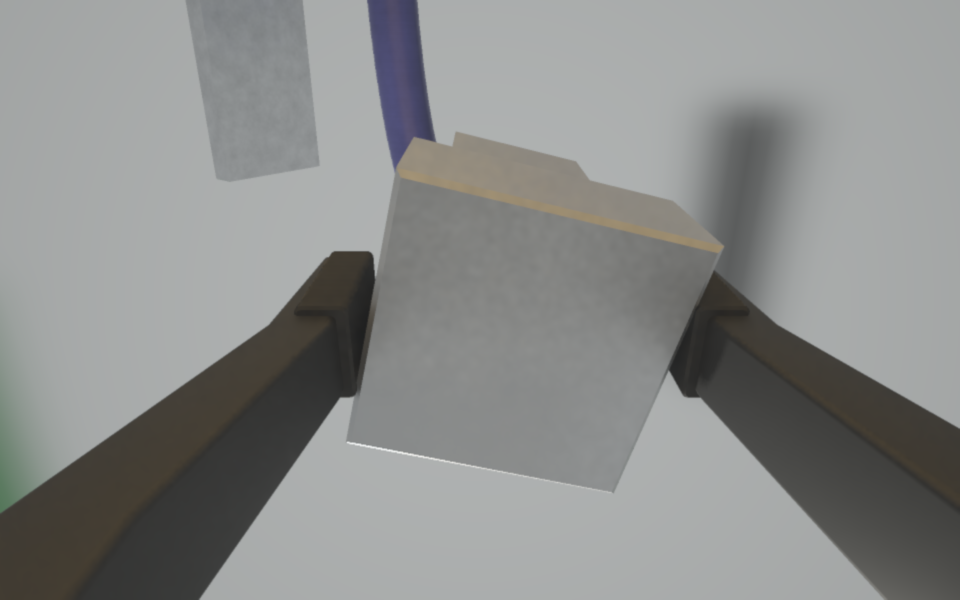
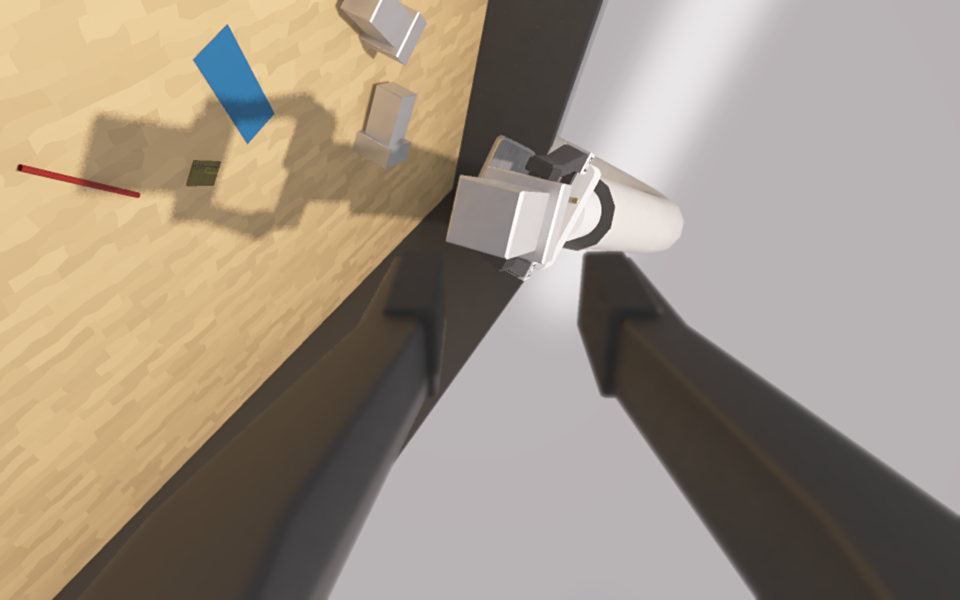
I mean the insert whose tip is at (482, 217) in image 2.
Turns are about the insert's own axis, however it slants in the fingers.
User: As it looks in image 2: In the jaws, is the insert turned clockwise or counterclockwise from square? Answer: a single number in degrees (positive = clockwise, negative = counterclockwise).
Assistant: -13.7
